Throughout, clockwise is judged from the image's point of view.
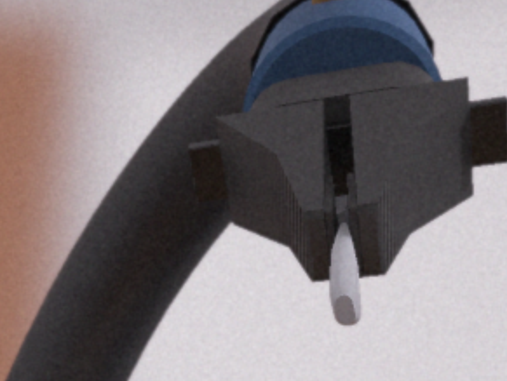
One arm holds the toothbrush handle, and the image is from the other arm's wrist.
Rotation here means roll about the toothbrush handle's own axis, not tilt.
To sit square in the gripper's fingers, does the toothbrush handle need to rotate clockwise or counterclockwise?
Clockwise
